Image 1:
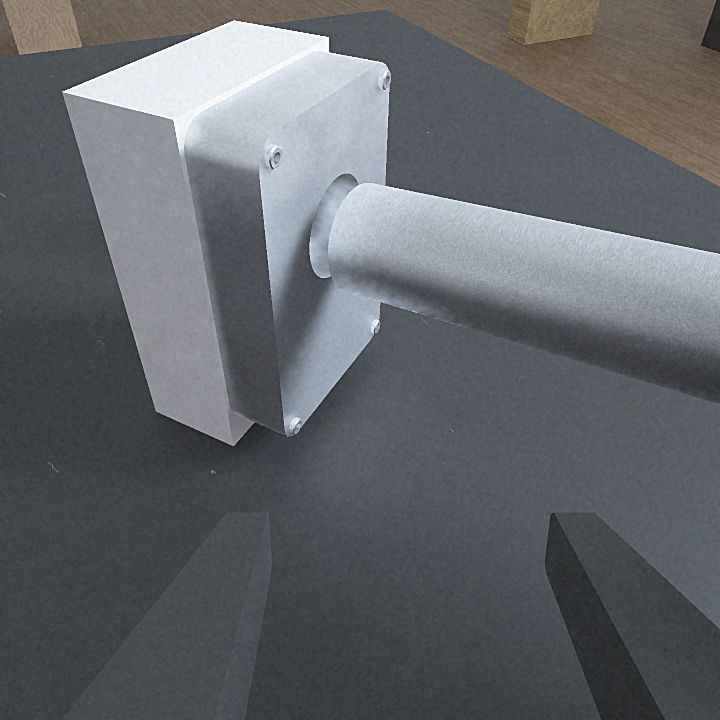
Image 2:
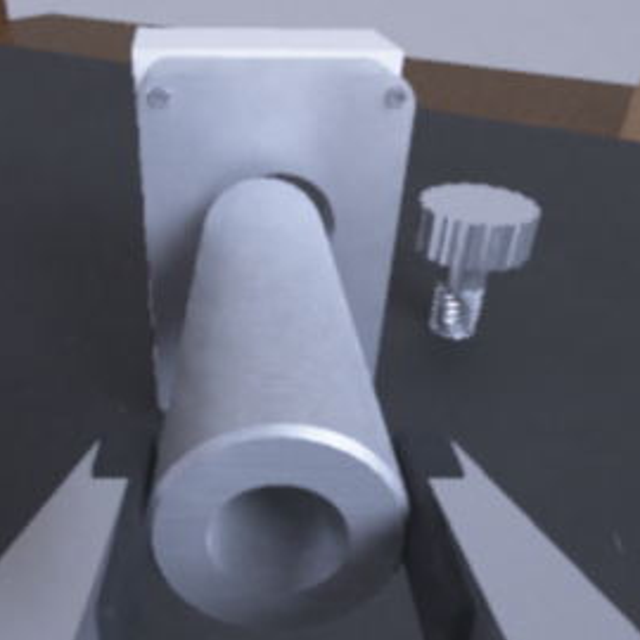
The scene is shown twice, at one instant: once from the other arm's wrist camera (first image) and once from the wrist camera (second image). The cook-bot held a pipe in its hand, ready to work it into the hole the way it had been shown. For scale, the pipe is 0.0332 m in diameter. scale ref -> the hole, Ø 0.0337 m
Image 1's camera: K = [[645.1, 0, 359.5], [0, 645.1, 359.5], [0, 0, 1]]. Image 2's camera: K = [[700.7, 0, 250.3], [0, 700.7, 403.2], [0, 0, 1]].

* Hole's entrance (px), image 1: [336, 226]
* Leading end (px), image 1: [359, 238]
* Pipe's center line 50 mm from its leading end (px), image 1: [515, 277]
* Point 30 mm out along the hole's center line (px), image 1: [423, 252]
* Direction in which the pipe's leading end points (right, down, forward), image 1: [-0.83, -0.30, 0.46]
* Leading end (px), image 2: [263, 239]
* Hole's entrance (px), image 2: [277, 231]
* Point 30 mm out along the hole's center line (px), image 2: [292, 276]
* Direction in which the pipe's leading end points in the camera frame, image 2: [0.00, -0.51, 0.86]
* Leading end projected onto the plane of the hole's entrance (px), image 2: [258, 224]
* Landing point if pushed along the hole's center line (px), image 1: [327, 229]
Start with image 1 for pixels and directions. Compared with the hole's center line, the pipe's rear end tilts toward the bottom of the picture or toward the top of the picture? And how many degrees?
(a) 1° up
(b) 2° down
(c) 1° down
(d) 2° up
d
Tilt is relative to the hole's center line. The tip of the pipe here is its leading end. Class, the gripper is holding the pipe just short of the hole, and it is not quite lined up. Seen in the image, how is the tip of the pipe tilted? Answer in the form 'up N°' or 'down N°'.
down 2°
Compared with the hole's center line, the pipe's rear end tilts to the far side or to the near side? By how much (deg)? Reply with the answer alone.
Near side, 8°
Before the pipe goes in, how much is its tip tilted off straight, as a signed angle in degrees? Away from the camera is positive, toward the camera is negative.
+8°
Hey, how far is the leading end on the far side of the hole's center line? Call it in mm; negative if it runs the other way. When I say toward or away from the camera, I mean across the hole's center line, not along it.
-5.8
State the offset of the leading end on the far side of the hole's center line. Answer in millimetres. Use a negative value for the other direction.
-5.8
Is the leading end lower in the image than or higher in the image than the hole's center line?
Lower
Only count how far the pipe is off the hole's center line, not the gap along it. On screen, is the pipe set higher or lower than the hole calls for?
lower
